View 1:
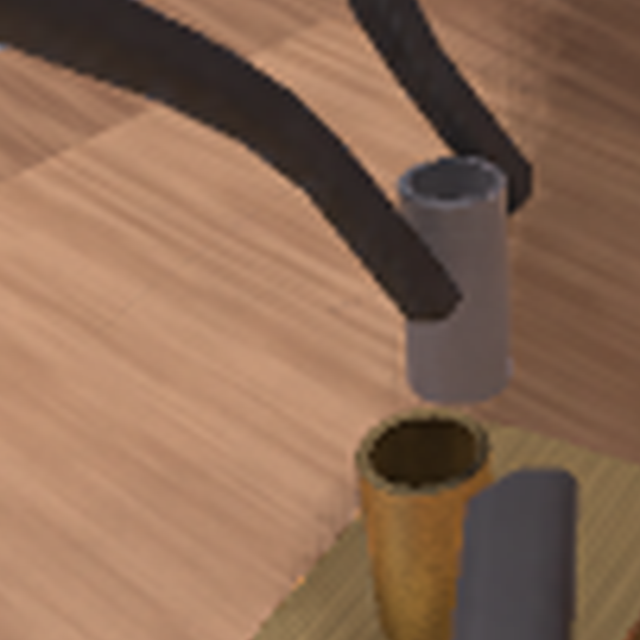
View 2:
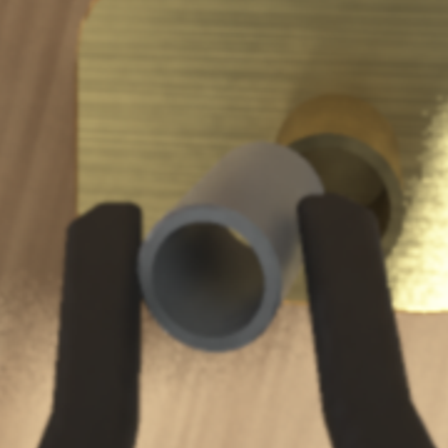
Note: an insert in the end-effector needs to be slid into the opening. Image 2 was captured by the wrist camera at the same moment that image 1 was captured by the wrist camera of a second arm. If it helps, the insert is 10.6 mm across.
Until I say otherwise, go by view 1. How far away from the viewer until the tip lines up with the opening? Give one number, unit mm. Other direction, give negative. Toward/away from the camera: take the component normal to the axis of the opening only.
-3.6
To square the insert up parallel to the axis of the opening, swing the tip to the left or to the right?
Right
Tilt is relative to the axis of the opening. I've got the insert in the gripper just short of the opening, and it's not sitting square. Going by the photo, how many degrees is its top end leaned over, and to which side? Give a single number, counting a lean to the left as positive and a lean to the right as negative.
-3°
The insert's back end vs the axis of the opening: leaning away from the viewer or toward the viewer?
Away
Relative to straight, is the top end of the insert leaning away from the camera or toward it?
It leans 5 degrees away from the camera.
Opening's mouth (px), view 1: x=422, y=450
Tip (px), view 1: x=459, y=375
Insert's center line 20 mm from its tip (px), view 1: x=452, y=200
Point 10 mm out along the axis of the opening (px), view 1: x=413, y=371
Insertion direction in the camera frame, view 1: [0.06, 0.89, 0.45]
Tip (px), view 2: x=265, y=202
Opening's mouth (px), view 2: x=330, y=206
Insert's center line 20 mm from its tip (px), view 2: x=214, y=270
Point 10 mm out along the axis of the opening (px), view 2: x=326, y=236
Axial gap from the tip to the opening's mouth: 6.0 mm
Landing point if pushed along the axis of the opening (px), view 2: x=270, y=186
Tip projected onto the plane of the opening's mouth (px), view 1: x=464, y=422
